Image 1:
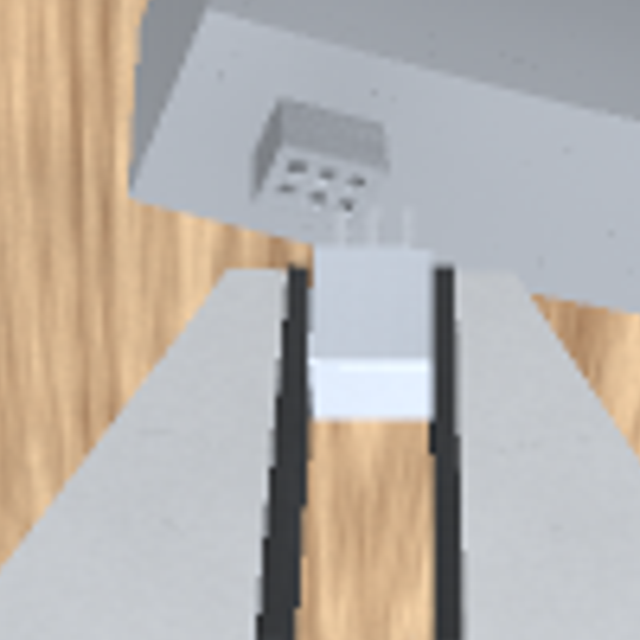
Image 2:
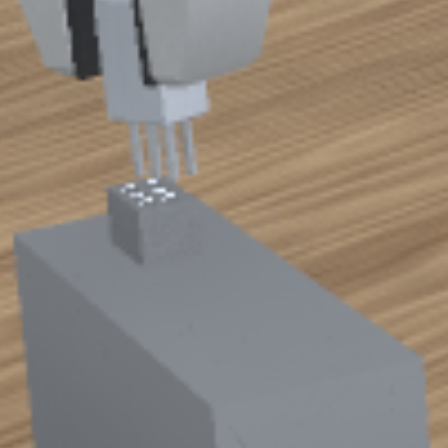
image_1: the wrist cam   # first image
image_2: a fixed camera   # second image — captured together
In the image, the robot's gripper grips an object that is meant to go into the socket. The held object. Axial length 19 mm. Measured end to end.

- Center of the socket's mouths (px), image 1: [321, 187]
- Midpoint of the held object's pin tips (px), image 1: [374, 224]
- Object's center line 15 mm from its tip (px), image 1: [370, 355]
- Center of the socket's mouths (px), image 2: [151, 193]
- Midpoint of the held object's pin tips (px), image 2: [165, 174]
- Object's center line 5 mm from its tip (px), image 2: [159, 127]
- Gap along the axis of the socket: 3.2 mm
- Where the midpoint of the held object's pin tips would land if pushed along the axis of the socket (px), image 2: [168, 203]
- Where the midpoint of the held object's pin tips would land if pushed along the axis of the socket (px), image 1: [372, 198]
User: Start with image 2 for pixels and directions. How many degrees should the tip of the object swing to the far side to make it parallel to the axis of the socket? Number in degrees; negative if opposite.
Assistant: 5
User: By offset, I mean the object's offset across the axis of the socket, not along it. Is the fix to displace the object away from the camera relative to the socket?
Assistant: Yes
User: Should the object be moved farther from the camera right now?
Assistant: Yes
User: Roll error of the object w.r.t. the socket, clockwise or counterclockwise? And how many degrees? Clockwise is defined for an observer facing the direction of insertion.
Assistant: Counterclockwise, 21°
